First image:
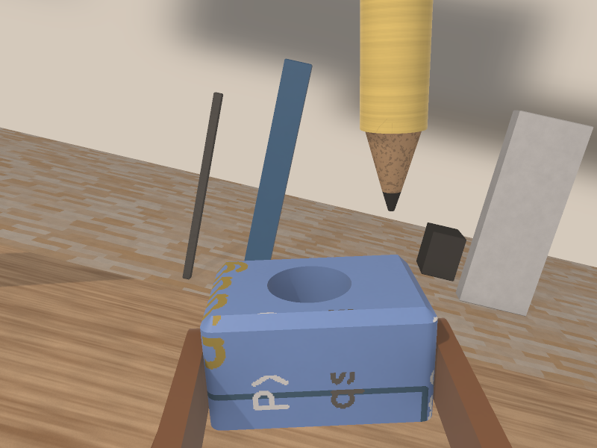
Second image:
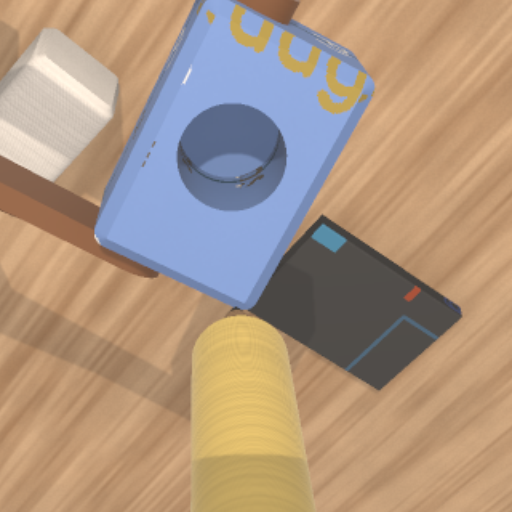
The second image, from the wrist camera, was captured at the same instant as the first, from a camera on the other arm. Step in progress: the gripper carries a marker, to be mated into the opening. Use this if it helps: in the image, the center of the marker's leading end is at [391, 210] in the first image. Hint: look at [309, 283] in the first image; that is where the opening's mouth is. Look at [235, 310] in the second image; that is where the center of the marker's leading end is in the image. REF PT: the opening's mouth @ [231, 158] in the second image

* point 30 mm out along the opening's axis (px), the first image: [304, 144]
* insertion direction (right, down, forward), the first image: [0.04, 0.95, 0.32]
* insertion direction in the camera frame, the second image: [-0.04, -0.43, 0.90]
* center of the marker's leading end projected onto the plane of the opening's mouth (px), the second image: [233, 282]
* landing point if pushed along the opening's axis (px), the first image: [390, 260]

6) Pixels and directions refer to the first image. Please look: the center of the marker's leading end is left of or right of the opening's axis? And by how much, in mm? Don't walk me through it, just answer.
right, 18.1 mm

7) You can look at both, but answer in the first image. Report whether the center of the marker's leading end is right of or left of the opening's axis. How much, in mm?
right, 18.1 mm

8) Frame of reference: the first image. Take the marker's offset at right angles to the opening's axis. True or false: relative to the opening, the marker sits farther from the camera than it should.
True

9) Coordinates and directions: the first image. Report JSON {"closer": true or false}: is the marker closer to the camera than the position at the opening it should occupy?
{"closer": false}
